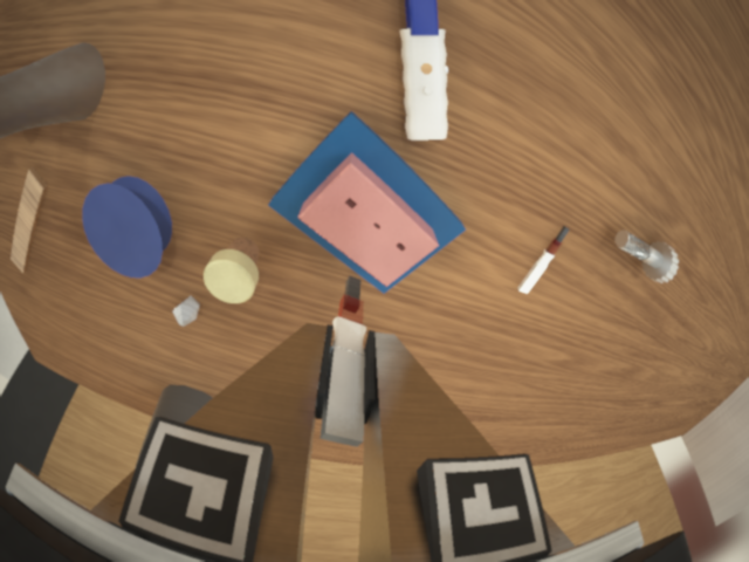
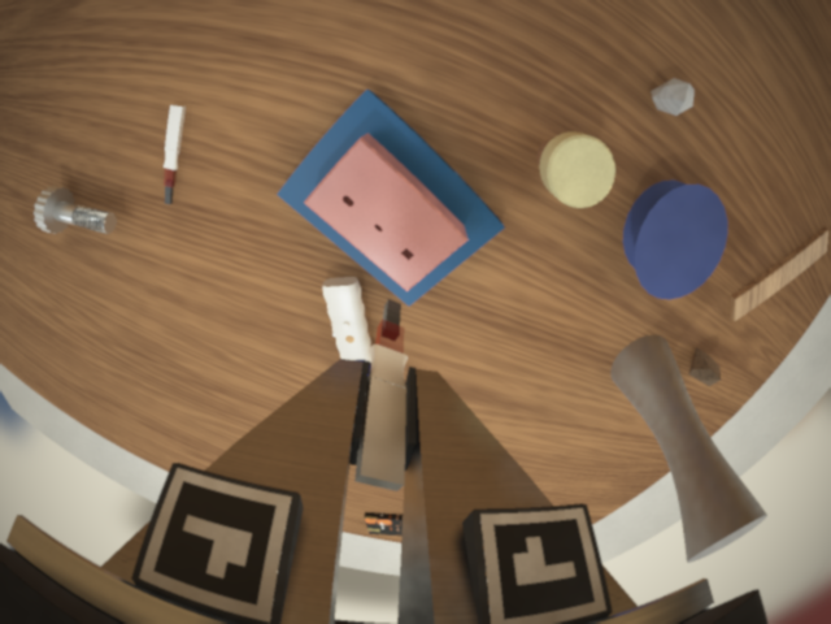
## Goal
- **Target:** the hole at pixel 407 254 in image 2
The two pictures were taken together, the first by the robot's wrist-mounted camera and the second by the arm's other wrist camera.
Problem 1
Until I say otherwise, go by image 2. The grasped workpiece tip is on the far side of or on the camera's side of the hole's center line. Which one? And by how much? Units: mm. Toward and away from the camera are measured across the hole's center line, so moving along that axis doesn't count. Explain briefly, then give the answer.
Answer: Image 2: tip at (392, 304), hole at (407, 254)
Image 1: tip at (353, 280), hole at (350, 203)
Let g be the gap along the axis, d the offset away from image 2's camera, and s the offset to the right in image 2
s ≈ -2.5 mm
In image 2 it looks 13.7 mm out along the axis: 0.42 g + 0.91 d + 0.02 s = 13.7
In image 1 it looks 22.7 mm out along the axis: 0.41 g - 0.91 d - 0.03 s = 22.7
Solving: g = 43.8 mm, d = -5.1 mm
=> camera's side, 5.1 mm
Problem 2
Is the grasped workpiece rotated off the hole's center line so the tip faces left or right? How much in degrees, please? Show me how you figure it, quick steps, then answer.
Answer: Tip at (392, 304)
50 mm back along its center line: (379, 480)
If it were straight, that would be at (369, 475)
The difference has a component of 11.1 px right
At about 6.16 px/mm, that's 11.1 / 6.16 = 1.8 mm
Its back end leans asin(1.8 / 50) = 2° that way, so its tip points left
=> left, 2°
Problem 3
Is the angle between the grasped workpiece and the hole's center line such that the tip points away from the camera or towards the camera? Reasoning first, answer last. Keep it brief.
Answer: Tip at (392, 304)
50 mm back along its center line: (379, 480)
If it were straight, that would be at (369, 475)
The difference has a component of 3.8 px away from the camera
At about 2.79 px/mm, that's 3.8 / 2.79 = 1.4 mm
Its back end leans asin(1.4 / 50) = 2° that way, so its tip points towards the camera
=> towards
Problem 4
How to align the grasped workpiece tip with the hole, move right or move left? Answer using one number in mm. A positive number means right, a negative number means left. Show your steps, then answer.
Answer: Tip at (392, 304), hole at (407, 254)
Gap along the axis ≈ 43.8 mm
Pushed straight in, it lands at (402, 240)
Its miss has a component of 6.6 px left
Scale that way ≈ 2.65 px/mm
Offset = 6.6 / 2.65 = 2.5 mm
=> 2.5
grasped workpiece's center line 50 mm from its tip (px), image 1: (341, 437)
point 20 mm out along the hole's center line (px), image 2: (404, 279)
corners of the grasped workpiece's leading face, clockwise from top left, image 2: (388, 298), (401, 303), (397, 310), (384, 305)
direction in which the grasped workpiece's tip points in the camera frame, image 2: [0.00, -0.59, 0.81]
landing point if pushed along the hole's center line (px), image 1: (355, 215)
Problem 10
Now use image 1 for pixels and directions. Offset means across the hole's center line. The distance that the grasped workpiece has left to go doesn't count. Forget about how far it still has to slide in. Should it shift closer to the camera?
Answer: Yes
